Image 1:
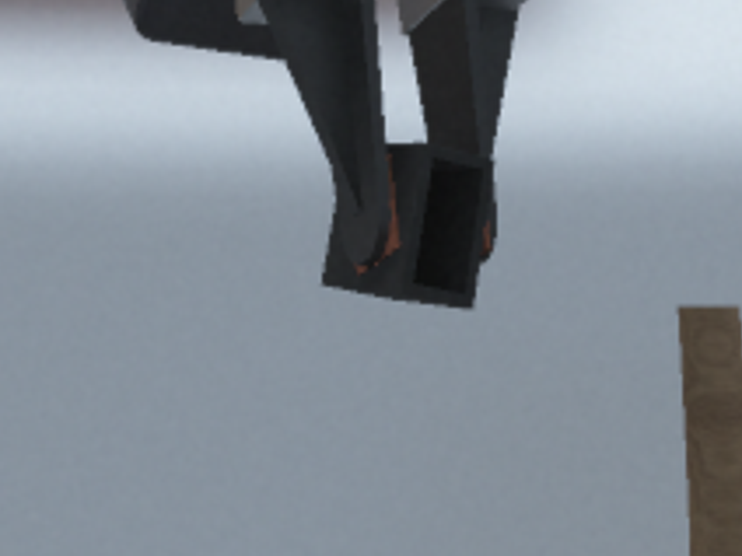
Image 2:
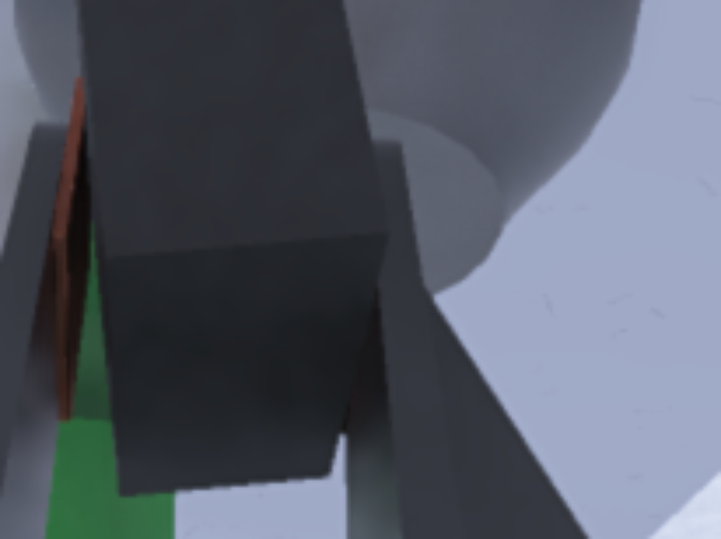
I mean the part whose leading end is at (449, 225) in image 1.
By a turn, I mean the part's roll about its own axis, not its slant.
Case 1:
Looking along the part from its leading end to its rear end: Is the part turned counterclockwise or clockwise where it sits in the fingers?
Clockwise
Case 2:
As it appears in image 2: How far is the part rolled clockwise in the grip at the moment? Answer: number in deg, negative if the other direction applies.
-9
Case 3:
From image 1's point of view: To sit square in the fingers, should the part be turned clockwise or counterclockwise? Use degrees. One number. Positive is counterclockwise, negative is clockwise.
9
